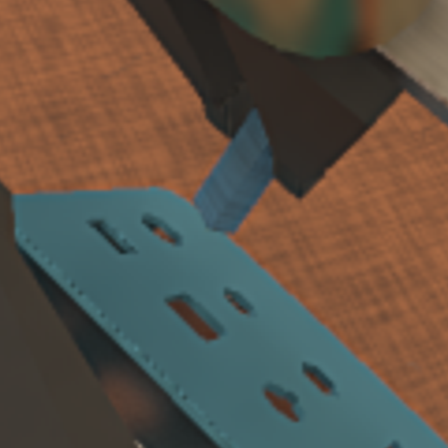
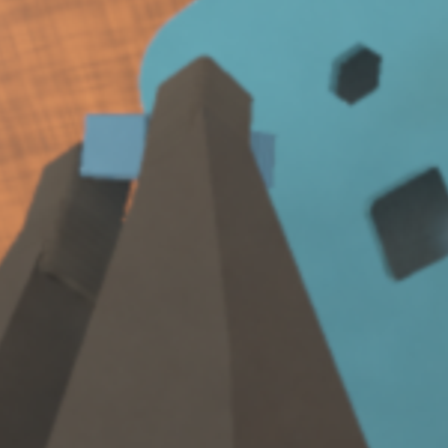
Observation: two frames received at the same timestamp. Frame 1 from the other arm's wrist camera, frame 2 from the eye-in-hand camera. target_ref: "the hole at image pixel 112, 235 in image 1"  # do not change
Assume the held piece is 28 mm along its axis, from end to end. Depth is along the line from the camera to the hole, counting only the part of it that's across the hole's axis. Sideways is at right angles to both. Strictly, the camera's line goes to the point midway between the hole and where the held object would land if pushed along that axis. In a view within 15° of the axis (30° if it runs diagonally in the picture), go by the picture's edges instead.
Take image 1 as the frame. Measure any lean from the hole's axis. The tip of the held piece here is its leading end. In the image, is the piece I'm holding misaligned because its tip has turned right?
Yes

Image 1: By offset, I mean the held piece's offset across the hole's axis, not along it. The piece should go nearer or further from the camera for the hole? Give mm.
Nearer, 10.3 mm.

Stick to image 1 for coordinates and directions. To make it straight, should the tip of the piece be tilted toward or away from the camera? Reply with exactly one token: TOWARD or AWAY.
TOWARD

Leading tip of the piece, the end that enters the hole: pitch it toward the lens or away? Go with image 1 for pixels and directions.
Toward the lens

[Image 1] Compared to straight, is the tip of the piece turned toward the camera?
No

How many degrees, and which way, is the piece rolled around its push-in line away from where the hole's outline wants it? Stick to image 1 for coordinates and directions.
29° clockwise.

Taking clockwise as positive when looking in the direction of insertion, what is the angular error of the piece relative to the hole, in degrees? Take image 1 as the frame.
29°

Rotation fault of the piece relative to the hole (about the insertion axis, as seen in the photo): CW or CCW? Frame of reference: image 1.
CW

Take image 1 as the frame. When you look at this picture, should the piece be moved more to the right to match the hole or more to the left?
left

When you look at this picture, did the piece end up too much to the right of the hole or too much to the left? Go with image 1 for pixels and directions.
right

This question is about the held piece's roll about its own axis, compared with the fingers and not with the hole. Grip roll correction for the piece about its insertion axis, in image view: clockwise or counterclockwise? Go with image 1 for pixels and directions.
counterclockwise
